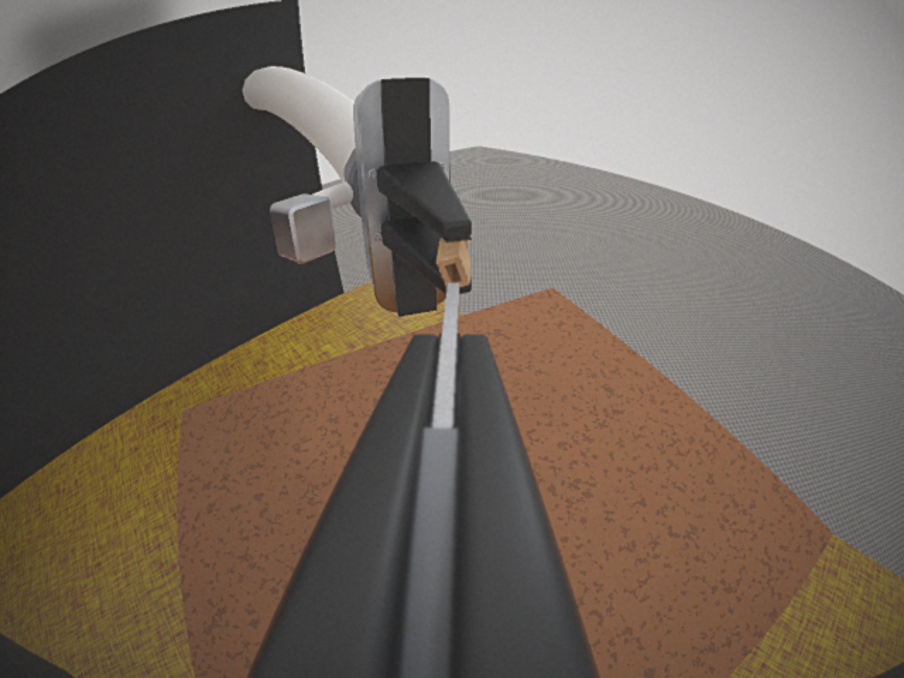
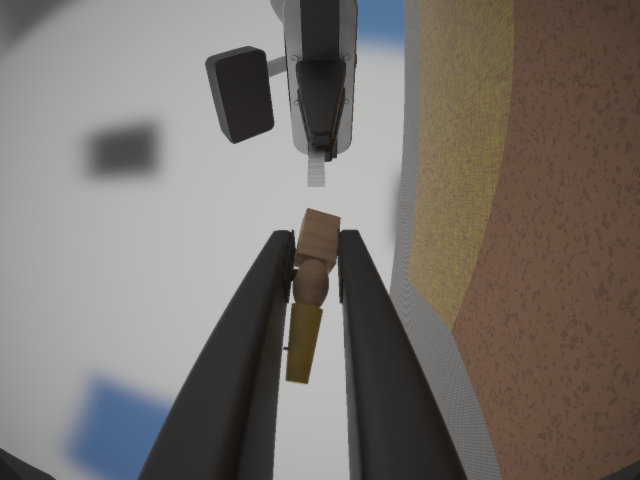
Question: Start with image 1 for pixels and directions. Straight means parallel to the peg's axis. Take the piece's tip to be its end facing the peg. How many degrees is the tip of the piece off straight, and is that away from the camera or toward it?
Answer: 7.3°, away from the camera
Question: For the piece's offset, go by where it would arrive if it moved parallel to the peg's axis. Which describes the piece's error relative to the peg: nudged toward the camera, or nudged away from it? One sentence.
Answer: It's nudged away from the camera.
